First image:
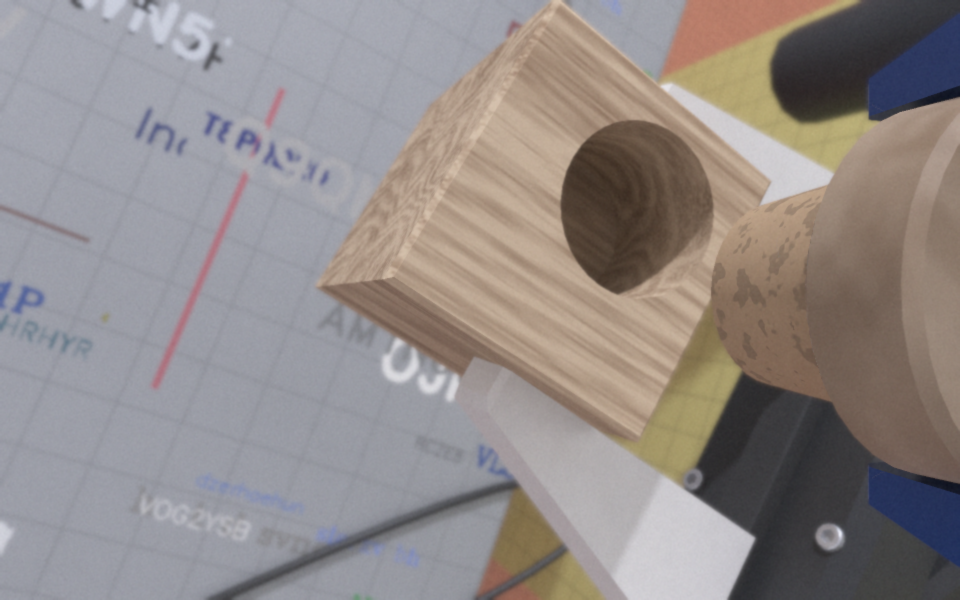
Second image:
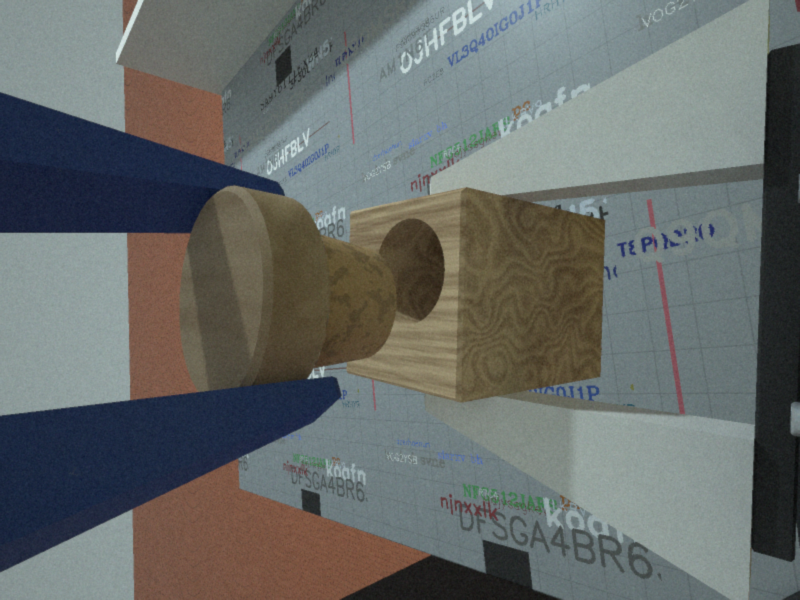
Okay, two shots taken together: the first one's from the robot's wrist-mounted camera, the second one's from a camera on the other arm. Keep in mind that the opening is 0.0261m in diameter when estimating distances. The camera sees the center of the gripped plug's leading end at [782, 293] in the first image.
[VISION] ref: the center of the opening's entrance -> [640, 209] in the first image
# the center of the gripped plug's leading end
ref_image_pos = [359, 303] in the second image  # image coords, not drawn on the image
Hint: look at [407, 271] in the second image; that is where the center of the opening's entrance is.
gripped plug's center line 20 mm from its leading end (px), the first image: [948, 291]
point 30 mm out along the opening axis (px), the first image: [797, 177]
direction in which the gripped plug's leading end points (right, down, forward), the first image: [-0.41, 0.00, 0.91]
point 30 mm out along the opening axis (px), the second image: [296, 264]
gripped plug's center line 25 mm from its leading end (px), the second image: [237, 297]
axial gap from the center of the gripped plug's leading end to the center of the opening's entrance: 21.9 mm
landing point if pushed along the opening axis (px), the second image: [438, 304]
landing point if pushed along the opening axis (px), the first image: [672, 295]
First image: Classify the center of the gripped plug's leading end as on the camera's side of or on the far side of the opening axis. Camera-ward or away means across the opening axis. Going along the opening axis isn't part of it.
far side
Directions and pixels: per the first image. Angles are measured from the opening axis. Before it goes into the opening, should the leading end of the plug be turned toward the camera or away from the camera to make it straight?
away
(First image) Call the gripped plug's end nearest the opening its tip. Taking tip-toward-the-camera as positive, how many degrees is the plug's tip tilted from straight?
3 degrees
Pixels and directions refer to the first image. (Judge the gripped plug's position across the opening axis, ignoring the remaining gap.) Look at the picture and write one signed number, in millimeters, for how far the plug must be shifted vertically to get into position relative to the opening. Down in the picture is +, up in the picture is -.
-13.0 mm
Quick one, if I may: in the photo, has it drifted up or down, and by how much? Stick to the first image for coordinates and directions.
Down, 13.0 mm
